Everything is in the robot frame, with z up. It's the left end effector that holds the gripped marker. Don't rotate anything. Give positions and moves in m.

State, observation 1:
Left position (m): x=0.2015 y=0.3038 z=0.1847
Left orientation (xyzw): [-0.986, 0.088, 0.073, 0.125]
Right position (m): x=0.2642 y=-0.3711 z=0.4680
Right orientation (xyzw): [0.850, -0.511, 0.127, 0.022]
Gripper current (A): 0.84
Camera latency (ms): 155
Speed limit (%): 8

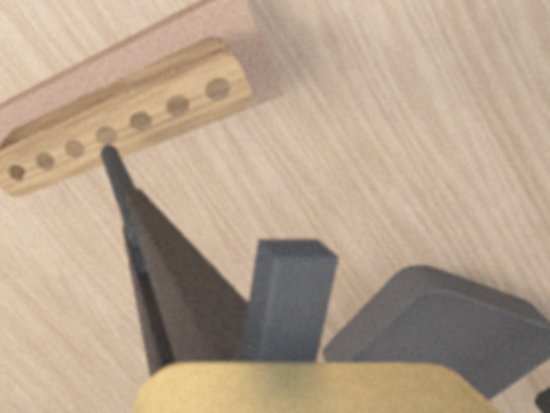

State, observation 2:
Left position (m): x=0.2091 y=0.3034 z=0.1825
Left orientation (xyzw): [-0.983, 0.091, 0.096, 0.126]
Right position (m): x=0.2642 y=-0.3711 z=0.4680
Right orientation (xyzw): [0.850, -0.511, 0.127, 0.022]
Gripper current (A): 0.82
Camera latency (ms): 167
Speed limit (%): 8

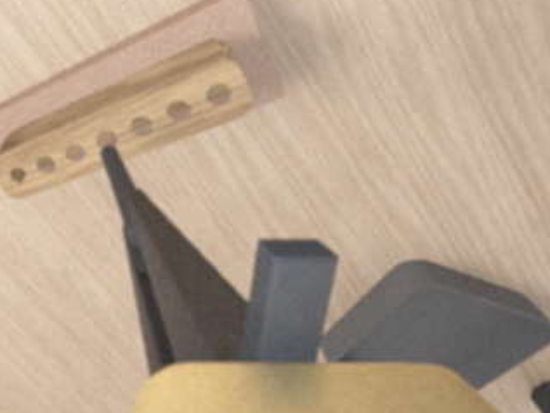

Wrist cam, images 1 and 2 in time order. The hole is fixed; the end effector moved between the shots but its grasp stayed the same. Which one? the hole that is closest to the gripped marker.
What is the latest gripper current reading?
0.82 A

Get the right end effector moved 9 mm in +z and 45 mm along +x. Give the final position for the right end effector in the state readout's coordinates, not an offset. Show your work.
Now at x=0.2642 y=-0.3711 z=0.4680
Move by x=0.0450 y=0.0000 z=0.0090
x: 0.2642 + 0.0450 = 0.3092
y: -0.3711 + 0.0000 = -0.3711
z: 0.4680 + 0.0090 = 0.4770
Final answer: x=0.3092 y=-0.3711 z=0.4770
